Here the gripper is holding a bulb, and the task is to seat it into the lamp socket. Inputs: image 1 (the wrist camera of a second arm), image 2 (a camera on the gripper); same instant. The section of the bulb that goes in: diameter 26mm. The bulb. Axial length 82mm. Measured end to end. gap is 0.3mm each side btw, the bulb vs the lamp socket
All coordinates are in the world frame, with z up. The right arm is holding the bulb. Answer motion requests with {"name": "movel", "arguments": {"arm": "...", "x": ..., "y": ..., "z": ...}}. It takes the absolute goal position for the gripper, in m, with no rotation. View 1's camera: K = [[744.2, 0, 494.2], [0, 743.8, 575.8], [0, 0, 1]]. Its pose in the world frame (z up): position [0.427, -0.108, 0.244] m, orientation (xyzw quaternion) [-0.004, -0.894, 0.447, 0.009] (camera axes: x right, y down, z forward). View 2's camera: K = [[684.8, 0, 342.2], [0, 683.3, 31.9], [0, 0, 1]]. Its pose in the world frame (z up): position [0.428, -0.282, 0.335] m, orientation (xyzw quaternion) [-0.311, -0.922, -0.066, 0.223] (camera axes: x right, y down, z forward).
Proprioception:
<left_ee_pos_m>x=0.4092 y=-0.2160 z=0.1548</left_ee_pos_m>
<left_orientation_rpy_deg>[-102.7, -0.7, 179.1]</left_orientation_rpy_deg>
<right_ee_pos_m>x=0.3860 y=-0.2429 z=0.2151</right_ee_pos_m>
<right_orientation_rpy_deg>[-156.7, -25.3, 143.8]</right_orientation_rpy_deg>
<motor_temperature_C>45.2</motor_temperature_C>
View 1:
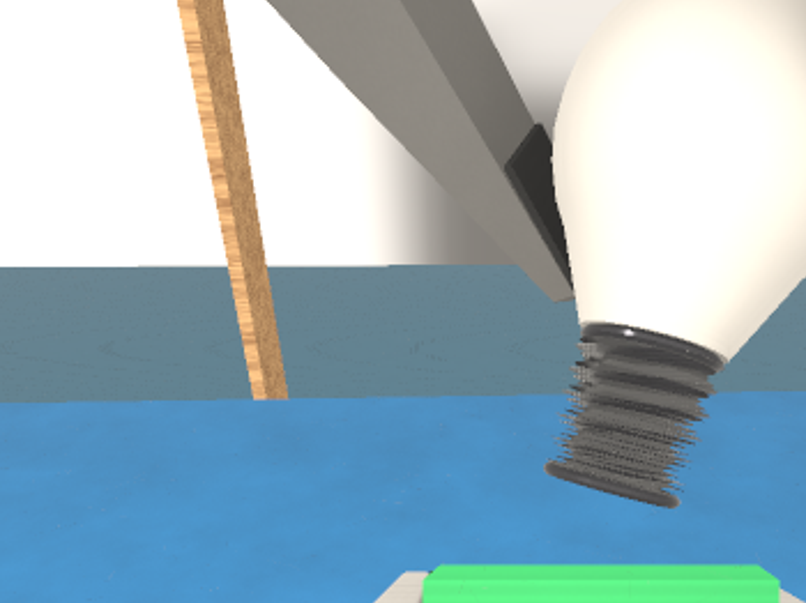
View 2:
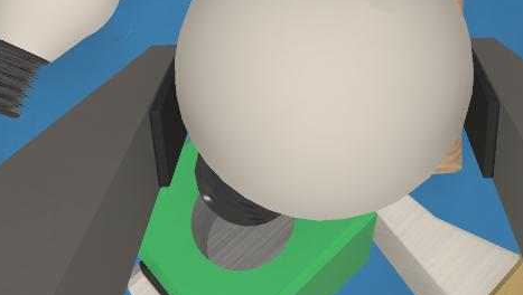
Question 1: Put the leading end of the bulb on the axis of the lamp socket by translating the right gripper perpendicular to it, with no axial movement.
{"name": "movel", "arguments": {"arm": "right", "x": 0.3918, "y": -0.2407, "z": 0.2168}}
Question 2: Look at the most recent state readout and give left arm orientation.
[-102.7, -0.7, 179.1]
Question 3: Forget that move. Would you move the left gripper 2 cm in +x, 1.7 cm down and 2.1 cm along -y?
{"name": "movel", "arguments": {"arm": "left", "x": 0.4292, "y": -0.2370, "z": 0.1378}}
